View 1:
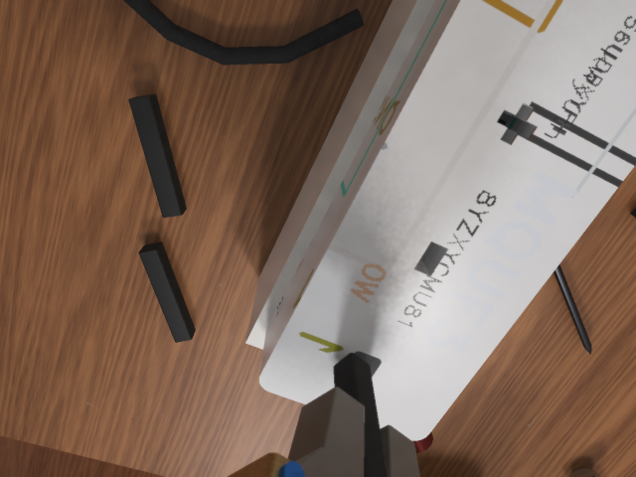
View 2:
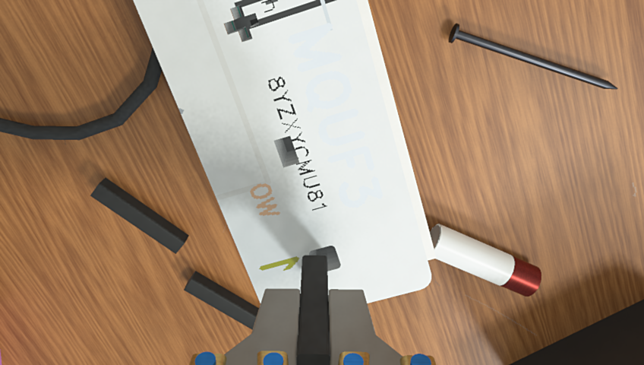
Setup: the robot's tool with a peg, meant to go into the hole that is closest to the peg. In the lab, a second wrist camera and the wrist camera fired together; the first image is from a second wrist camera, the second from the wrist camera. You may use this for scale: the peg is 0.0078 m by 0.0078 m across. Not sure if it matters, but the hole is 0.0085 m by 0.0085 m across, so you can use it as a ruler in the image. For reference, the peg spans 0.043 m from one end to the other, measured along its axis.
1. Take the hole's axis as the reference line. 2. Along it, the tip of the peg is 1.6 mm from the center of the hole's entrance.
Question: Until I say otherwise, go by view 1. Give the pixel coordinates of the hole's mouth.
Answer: (362, 366)
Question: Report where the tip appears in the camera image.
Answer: (351, 366)
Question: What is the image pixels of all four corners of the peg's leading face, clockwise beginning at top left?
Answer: (331, 367), (351, 351), (371, 366), (351, 382)
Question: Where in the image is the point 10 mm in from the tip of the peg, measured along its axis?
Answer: (354, 394)
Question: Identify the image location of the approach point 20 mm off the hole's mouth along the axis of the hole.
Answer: (372, 422)
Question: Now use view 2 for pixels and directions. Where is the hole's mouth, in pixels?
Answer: (325, 259)
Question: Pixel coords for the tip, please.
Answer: (314, 266)
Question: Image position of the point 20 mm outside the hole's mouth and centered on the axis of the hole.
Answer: (324, 296)
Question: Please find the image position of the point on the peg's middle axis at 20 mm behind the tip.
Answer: (314, 306)
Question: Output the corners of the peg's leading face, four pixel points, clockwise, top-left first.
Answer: (302, 255), (327, 255), (326, 276), (302, 276)
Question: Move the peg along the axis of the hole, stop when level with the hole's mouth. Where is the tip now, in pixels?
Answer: (314, 263)
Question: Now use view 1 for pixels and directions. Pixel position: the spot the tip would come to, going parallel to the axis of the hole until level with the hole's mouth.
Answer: (351, 363)
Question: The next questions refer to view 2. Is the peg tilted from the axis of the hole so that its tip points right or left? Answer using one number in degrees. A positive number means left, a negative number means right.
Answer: 1
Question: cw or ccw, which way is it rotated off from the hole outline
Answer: cw
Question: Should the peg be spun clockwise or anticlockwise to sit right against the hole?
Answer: anticlockwise
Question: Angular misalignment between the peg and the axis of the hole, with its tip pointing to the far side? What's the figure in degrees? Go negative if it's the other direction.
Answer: -2
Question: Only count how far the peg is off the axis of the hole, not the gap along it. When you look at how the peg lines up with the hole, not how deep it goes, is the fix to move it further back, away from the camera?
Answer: No
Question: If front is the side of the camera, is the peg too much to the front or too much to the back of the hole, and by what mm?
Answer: Too much to the back, 1 mm.
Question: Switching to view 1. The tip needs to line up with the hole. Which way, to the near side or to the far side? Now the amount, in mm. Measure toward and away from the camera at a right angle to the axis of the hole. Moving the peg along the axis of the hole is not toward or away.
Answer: 2 mm to the far side
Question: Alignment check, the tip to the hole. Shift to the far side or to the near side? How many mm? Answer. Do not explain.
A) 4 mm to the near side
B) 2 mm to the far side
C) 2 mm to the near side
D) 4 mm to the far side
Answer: B
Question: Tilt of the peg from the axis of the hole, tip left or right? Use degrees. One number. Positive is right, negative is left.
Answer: 1
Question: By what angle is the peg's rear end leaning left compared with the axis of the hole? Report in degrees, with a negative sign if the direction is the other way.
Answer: 1
